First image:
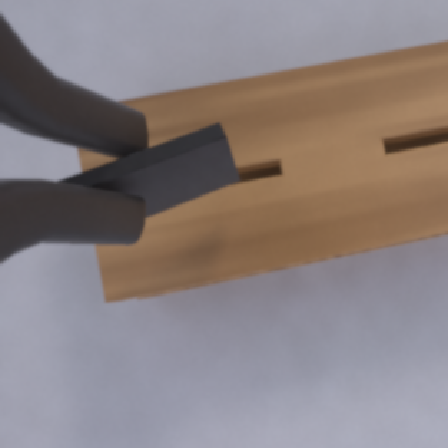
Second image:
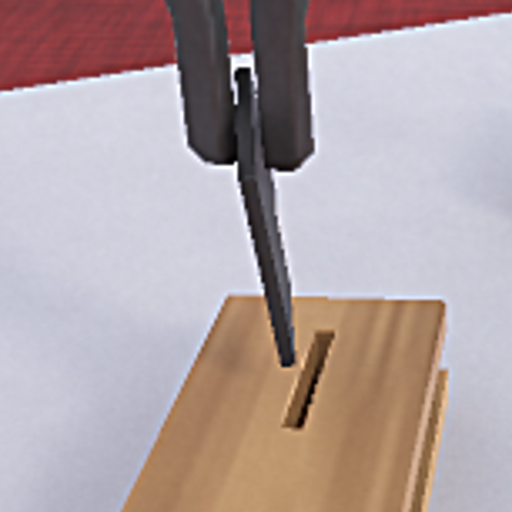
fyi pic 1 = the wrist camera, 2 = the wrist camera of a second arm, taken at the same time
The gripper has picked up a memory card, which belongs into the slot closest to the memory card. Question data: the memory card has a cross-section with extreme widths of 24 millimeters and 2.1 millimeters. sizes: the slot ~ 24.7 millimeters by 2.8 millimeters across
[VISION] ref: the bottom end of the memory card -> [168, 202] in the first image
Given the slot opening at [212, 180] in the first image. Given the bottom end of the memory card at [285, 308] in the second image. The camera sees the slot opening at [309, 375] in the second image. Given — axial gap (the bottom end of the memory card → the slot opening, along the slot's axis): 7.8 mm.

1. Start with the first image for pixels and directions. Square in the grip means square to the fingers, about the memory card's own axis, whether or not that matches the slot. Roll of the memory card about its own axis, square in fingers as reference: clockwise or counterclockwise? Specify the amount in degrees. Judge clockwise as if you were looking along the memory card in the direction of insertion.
Counterclockwise, 25.9°
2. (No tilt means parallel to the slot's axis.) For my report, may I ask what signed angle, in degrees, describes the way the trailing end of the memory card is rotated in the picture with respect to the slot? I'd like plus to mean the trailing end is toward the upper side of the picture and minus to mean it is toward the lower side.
+6.1°
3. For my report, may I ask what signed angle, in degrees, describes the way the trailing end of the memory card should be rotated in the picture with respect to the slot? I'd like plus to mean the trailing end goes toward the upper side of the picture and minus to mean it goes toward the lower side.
-6.1°
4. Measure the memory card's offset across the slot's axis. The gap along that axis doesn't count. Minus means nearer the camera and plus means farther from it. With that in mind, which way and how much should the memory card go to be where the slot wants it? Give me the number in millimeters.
-2.7 mm
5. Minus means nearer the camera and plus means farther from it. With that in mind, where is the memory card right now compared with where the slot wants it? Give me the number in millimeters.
+2.7 mm
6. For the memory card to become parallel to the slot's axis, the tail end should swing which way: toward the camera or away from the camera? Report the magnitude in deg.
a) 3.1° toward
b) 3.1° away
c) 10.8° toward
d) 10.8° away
d
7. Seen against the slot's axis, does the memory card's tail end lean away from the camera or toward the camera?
Toward
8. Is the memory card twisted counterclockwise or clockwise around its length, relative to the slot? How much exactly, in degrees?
Counterclockwise, 13.2°
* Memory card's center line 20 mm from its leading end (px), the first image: [145, 182]
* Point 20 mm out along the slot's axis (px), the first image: [169, 161]
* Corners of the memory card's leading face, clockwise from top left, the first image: [91, 226], [235, 170], [240, 181], [97, 237]
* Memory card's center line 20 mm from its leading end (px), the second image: [261, 197]
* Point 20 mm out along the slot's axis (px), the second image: [294, 252]
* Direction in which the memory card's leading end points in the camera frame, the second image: [0.05, 0.65, 0.75]
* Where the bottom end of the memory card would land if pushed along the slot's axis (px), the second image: [290, 354]
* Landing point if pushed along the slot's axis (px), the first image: [185, 207]
